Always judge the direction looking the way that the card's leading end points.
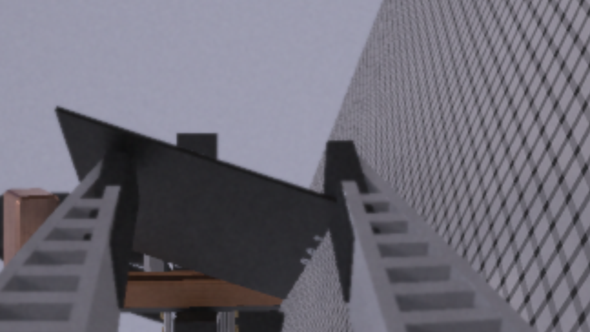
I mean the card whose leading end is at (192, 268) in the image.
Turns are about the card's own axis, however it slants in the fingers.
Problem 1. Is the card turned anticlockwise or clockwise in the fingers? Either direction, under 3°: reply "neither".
clockwise
